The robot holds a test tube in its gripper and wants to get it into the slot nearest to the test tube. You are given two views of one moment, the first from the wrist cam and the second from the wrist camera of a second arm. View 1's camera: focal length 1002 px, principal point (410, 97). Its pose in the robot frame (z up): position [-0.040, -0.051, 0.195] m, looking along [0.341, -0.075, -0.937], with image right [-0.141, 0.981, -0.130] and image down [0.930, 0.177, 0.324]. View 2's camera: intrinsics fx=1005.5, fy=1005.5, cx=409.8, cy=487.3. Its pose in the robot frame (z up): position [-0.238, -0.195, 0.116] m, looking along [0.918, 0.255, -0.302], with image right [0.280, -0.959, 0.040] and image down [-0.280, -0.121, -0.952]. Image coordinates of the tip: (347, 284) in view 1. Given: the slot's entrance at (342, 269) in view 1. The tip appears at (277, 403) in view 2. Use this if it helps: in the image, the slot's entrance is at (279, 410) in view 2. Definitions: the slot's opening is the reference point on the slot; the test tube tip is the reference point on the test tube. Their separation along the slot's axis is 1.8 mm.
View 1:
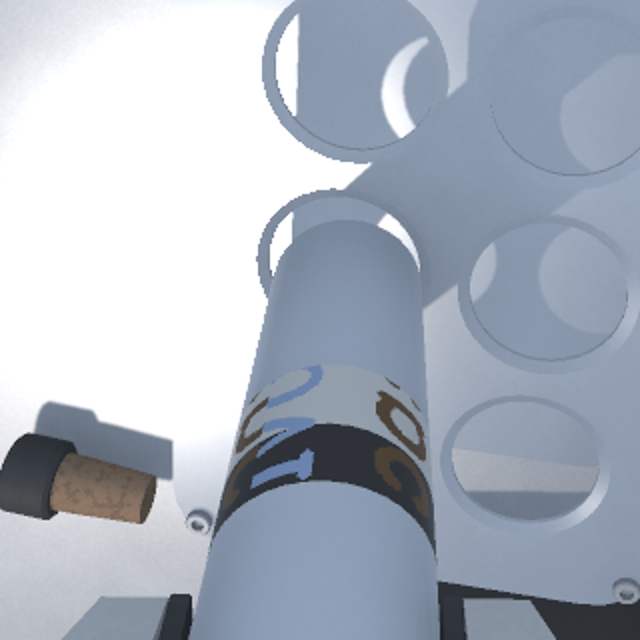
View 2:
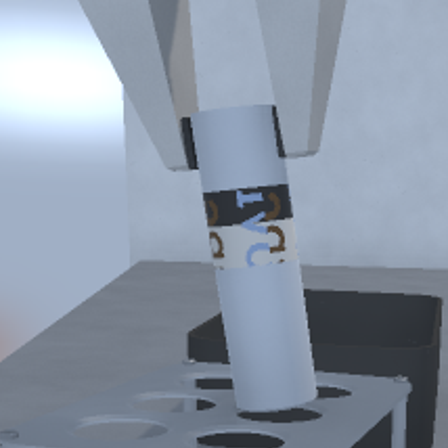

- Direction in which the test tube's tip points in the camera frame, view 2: [0.11, 0.95, 0.29]
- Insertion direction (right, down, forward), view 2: [-0.04, 0.95, 0.30]
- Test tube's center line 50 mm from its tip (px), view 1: (330, 479)
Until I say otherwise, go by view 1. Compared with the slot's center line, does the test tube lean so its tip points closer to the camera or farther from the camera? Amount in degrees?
Farther, 3°
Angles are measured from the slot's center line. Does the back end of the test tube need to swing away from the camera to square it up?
Yes
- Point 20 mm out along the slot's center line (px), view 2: (279, 347)
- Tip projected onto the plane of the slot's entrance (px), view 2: (277, 409)
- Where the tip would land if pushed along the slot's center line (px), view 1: (349, 279)
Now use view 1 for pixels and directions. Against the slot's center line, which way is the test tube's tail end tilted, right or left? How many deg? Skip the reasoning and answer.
Right, 8°
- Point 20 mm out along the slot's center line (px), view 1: (318, 331)
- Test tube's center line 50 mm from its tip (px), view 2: (253, 242)
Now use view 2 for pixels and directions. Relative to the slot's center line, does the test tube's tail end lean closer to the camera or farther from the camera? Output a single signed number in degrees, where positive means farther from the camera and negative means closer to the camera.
2
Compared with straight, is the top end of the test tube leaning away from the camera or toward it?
Away
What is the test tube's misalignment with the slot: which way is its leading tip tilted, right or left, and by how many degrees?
Right, 8 degrees
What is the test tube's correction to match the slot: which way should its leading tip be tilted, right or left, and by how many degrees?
Left, 8 degrees
